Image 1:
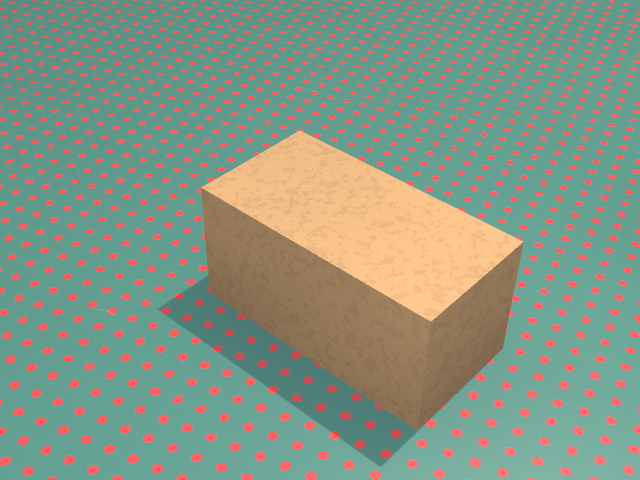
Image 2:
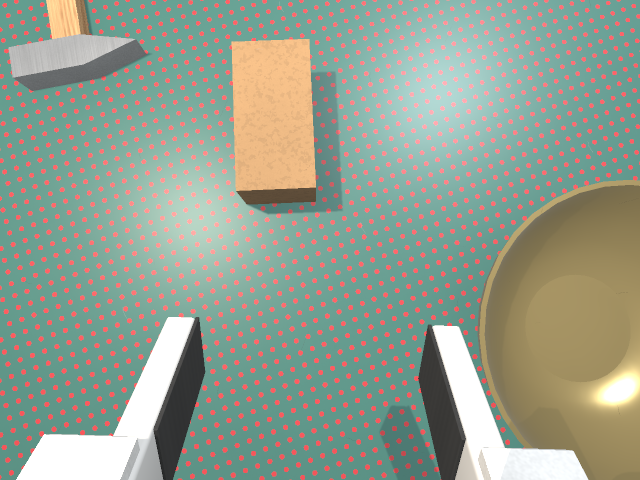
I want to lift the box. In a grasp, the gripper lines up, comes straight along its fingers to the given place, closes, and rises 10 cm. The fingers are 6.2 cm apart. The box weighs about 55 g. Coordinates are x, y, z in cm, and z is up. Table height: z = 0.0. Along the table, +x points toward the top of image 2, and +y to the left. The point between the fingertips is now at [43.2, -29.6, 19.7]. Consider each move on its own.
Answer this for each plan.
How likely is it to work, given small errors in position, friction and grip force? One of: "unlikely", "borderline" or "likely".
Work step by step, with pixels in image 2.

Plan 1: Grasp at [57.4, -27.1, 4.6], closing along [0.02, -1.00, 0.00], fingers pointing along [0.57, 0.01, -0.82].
Open fingertips: [223, 88] and [323, 86]
Their height above the table: 4.6 cm
Way in: clear.
The fingers overlap it by 0.8 cm from their tips.
Width at the pads: 4.8 cm
Once gripped, the pads press on it head-on.
Weight: about 55 g
Center of mass: [276, 126]
The pads can hold that.
Answer: likely

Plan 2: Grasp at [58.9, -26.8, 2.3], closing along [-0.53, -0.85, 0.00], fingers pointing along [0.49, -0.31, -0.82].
Open fingertips: [233, 57] and [310, 104]
Their height above the table: 2.3 cm
Way in: a finger hits the box at [285, 127].
Answer: unlikely

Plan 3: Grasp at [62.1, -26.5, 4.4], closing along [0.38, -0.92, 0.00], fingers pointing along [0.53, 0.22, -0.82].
Open fingertips: [219, 35] and [309, 1]
Their height above the table: 4.4 cm
Way in: clear.
The fingers overlap it by 1.2 cm from their tips.
They meet a corner or a slope.
That's too steep for friction to hold.
Answer: unlikely
